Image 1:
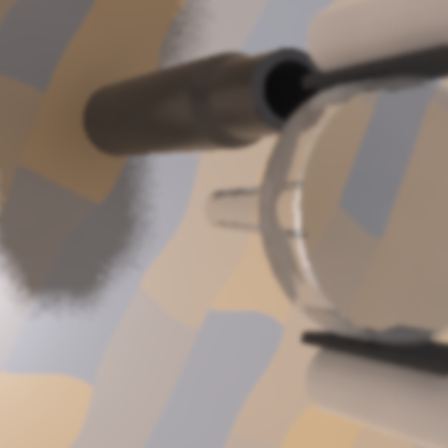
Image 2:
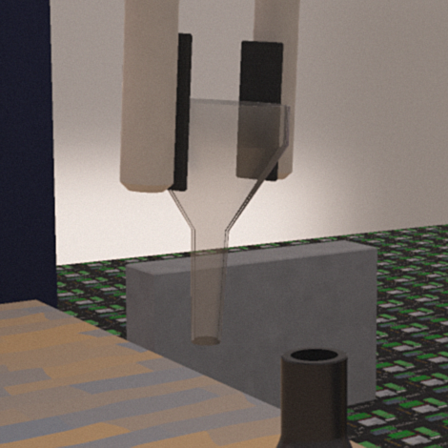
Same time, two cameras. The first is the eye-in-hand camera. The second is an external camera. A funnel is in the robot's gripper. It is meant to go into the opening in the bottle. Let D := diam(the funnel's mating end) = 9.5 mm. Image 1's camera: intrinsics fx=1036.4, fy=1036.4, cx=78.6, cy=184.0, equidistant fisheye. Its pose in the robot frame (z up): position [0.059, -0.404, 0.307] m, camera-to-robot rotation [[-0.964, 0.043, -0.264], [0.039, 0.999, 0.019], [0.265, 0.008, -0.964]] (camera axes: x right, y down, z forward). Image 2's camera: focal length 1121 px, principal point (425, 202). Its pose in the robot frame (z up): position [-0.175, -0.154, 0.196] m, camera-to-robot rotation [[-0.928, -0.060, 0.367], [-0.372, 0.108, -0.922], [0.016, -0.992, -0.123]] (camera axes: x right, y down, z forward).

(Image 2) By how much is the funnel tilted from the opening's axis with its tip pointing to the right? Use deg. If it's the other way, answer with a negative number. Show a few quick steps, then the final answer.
Tip at (206, 342)
50 mm back along its center line: (213, 147)
If it were straight, that would be at (204, 147)
The difference has a component of 9.0 px to the right
At about 4.05 px/mm, that's 9.0 / 4.05 = 2.2 mm
Its back end leans asin(2.2 / 50) = 3° that way, so its tip points to the left
Final answer: -3

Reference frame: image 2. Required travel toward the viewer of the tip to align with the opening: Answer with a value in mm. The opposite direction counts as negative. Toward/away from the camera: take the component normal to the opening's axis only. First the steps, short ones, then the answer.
Image 2: tip at (206, 342), opening at (314, 354)
Image 1: tip at (222, 209), opening at (291, 90)
Let g be the gap along the axis, d the offset away from image 2's camera, and s the offset to the right in image 2
s ≈ -28.2 mm
In image 2 it looks 3.5 mm out along the axis: 0.97 g + 0.26 d + 0.01 s = 3.5
In image 1 it looks 20.2 mm across the axis (down is positive): -0.93 d - 0.38 s = 20.2
Solving: g = 6.6 mm, d = -10.2 mm
Final answer: -10.2
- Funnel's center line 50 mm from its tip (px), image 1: (366, 209)
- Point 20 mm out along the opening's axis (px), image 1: (339, 82)
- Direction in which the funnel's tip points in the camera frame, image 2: [-0.06, 0.99, 0.11]
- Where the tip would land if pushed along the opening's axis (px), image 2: (206, 367)
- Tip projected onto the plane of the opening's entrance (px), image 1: (209, 208)
